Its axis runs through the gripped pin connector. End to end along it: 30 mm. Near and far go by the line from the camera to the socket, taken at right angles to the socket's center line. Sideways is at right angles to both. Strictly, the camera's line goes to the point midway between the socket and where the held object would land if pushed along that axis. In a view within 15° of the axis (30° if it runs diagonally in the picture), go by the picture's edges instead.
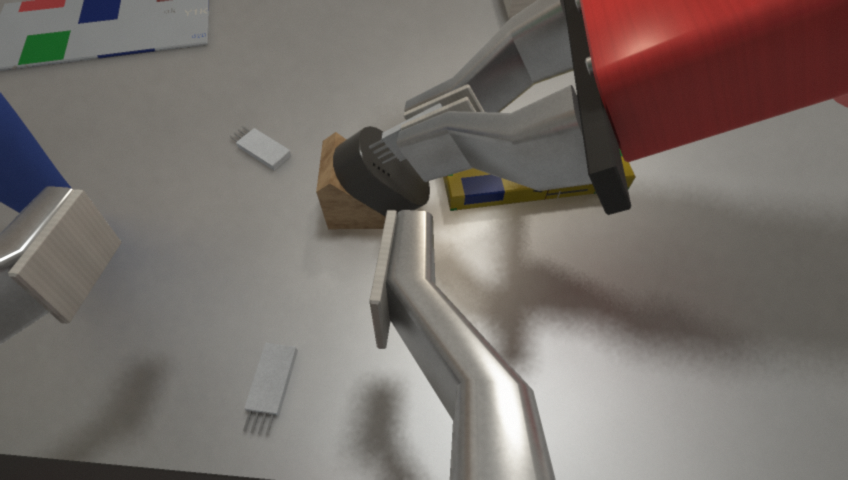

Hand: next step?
Swing the gripped pin connector's back end 4° toward the top of the picture and 8° to the near side, pivoting on its leading end. Turn it 11° counterclockwise, as seen from its back end. Shift the gripped pin connector 5.5 mm toward the bottom of the picture and 4.2 mm to the far side. Then push it straight in.
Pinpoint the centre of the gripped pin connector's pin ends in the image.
(376, 155)
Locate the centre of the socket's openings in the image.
(381, 169)
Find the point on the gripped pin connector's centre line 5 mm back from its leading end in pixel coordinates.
(387, 149)
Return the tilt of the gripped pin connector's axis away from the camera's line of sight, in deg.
64
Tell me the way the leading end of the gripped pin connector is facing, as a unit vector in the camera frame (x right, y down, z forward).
[-0.85, 0.33, 0.41]
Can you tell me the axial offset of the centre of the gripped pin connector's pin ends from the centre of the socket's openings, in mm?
4.0
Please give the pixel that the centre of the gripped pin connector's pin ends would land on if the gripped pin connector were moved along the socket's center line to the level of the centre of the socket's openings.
(368, 159)
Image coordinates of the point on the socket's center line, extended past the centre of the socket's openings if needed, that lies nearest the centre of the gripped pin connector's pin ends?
(389, 165)
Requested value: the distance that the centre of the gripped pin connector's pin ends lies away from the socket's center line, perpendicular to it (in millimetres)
6.9
